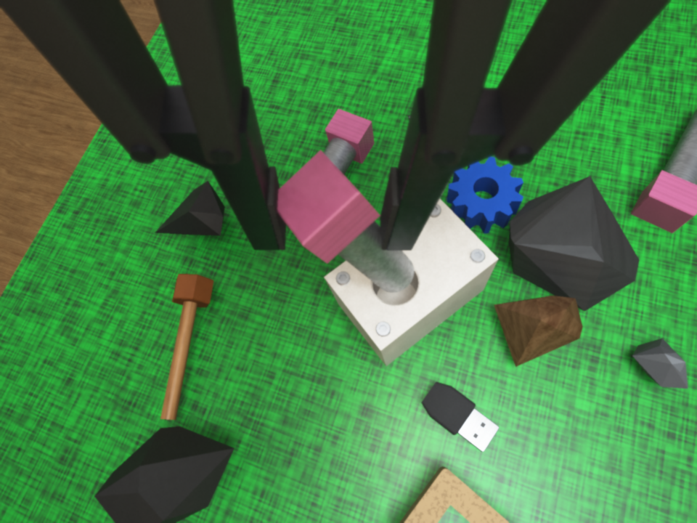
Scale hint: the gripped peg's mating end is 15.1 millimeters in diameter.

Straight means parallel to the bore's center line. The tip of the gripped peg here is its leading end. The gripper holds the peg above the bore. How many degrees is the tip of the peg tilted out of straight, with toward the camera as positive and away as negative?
+2°
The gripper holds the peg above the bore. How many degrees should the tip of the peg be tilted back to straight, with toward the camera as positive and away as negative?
-2°
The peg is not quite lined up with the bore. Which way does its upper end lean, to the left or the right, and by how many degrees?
To the left, 17°
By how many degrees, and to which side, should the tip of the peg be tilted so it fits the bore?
17° to the left
